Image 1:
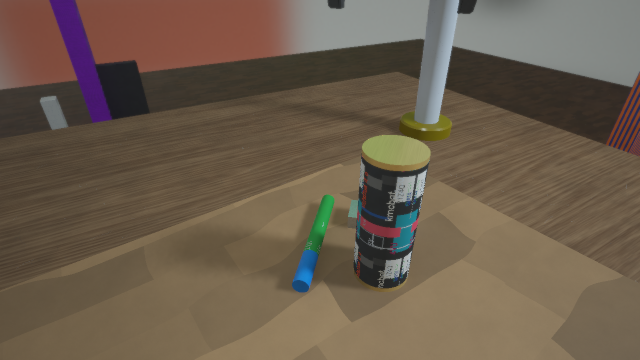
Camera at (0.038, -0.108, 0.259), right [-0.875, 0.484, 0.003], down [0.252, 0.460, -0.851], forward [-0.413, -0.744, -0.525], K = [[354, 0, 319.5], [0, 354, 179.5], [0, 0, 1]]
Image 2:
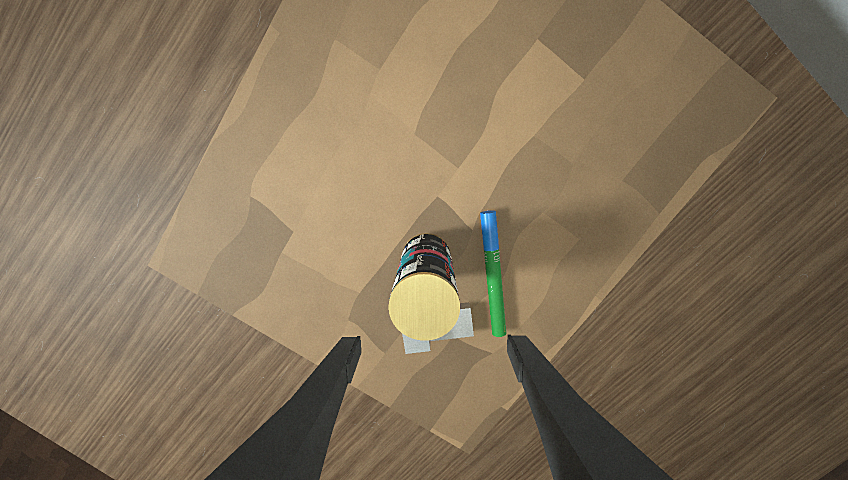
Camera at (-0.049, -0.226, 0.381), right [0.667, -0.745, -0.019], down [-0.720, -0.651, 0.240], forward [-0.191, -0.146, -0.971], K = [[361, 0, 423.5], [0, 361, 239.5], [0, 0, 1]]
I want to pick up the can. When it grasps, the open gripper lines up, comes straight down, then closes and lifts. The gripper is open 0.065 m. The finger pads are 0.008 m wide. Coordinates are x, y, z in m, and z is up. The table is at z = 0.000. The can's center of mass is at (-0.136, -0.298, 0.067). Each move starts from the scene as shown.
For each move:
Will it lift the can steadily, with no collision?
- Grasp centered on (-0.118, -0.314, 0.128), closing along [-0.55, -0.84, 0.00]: No.
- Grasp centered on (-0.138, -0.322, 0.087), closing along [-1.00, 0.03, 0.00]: No.
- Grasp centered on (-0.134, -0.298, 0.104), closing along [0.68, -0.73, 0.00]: Yes.
